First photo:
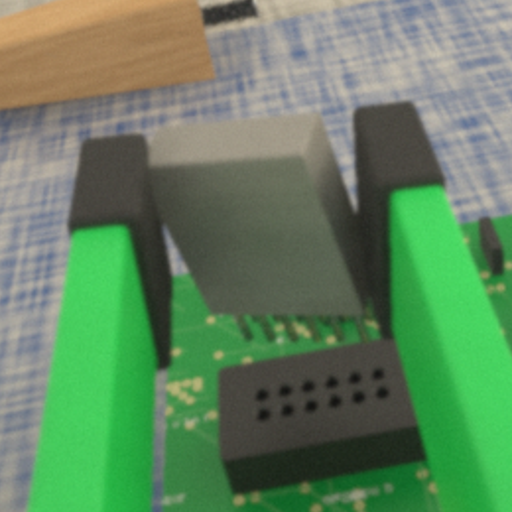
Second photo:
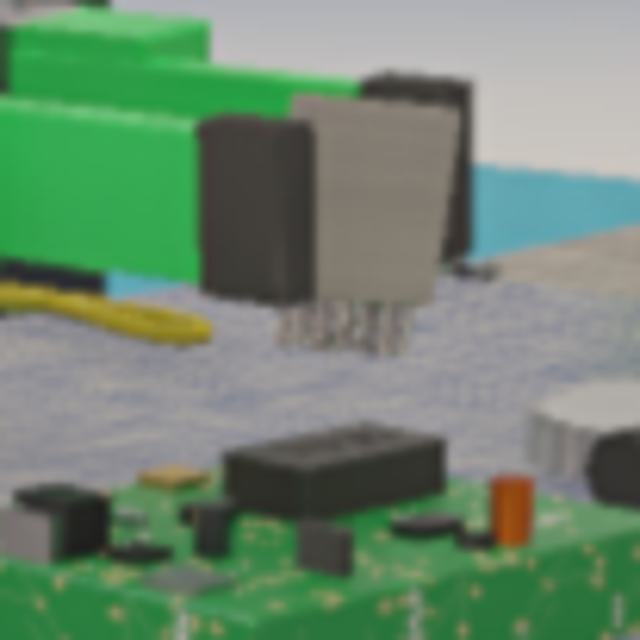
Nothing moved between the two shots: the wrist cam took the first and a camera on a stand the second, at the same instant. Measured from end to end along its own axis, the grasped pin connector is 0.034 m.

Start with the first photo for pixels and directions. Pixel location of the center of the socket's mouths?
(320, 393)
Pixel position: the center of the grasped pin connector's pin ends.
(309, 328)
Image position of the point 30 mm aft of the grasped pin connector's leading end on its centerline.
(237, 166)
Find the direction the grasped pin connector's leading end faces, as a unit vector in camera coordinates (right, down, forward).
[0.29, 0.80, 0.53]
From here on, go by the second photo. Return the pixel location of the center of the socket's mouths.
(335, 443)
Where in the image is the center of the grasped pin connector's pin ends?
(341, 352)
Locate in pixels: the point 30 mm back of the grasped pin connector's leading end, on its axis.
(372, 133)
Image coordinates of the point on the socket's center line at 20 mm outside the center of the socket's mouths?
(341, 301)
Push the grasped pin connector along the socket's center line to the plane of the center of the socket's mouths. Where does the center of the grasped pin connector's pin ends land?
(338, 444)
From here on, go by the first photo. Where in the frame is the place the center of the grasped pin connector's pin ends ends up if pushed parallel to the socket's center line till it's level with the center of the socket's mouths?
(321, 390)
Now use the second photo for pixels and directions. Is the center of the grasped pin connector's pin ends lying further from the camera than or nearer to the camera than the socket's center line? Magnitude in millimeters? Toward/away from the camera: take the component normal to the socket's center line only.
Nearer, 1 mm
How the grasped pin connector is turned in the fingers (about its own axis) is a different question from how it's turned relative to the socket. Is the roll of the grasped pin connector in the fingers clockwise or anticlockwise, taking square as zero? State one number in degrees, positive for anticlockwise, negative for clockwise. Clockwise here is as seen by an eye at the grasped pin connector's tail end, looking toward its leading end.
-22
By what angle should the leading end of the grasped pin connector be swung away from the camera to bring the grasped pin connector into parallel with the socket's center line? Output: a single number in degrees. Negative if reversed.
+7
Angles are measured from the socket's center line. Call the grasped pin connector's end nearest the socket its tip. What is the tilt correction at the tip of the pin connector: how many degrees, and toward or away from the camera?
7° away from the camera
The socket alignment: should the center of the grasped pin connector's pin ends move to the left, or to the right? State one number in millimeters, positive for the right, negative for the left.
0
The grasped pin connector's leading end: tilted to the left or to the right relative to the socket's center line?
Left
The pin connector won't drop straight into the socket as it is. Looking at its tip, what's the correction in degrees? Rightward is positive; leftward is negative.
+6°
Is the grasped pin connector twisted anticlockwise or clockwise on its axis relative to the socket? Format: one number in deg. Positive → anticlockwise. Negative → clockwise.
-21
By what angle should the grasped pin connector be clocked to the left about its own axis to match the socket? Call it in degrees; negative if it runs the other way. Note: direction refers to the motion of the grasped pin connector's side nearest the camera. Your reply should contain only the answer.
-21
